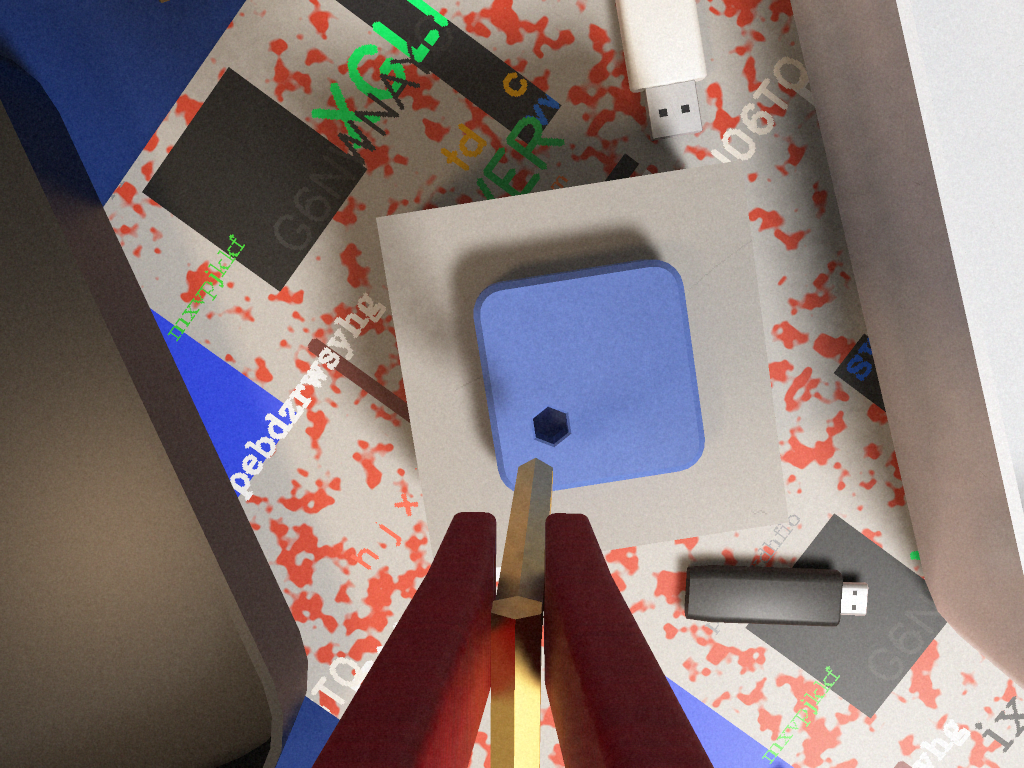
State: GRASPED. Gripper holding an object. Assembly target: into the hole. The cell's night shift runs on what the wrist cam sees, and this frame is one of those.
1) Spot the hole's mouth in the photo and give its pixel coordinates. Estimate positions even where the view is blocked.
x=550, y=425
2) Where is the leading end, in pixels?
x=535, y=475
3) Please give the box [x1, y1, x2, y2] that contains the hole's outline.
[533, 407, 568, 443]
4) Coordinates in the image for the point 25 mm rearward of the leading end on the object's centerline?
x=529, y=525
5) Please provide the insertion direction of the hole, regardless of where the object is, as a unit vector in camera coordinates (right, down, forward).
[-0.01, -0.11, 0.99]
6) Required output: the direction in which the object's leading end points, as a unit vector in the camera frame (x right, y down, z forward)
[0.06, -0.23, 0.97]
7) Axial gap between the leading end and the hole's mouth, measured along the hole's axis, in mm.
Hard to tell from nearly end-on: probably 15 to 39 mm. A side view would settle it.
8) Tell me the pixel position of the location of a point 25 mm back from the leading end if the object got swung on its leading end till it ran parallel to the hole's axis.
x=540, y=507
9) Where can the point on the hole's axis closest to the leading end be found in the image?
x=555, y=442
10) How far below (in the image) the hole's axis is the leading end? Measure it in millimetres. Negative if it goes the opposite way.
6
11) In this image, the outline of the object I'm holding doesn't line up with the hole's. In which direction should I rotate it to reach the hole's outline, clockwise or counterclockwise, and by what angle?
Counterclockwise, 9°.
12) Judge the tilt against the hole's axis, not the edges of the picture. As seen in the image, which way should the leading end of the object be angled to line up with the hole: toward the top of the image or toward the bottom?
bottom
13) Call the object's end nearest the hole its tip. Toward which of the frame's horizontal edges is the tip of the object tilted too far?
Toward the top edge
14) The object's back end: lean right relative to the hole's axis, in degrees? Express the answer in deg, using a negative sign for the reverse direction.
-4
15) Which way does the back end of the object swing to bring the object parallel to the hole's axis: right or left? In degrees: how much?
4 degrees right
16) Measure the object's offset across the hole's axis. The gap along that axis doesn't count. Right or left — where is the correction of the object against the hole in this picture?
Right
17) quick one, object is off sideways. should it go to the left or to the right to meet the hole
to the right
